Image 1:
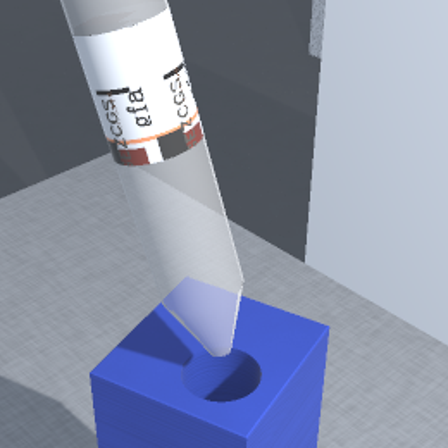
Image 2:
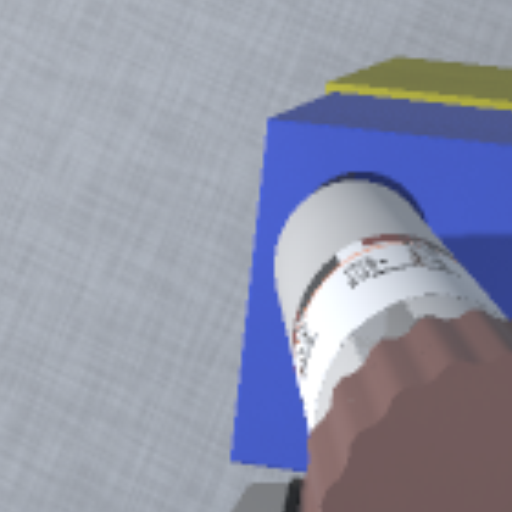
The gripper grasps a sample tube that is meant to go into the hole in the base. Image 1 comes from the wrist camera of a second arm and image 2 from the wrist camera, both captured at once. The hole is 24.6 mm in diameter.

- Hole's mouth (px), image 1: (221, 373)
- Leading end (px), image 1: (221, 350)
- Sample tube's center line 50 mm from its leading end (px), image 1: (174, 197)
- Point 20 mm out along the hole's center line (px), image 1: (221, 322)
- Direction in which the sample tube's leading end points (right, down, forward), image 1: [0.24, 0.83, 0.50]
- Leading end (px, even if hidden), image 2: (339, 235)
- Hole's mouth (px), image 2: (361, 244)
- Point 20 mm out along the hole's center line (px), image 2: (339, 267)
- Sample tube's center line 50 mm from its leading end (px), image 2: (375, 307)
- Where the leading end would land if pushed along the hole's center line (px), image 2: (352, 222)
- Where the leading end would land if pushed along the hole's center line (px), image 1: (220, 382)

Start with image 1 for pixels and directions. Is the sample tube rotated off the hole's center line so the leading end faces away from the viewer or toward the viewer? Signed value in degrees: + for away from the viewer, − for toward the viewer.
-8

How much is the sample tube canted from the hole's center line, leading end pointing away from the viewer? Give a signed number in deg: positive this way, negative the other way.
-8

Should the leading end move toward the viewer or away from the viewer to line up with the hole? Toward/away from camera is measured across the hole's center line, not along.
Away
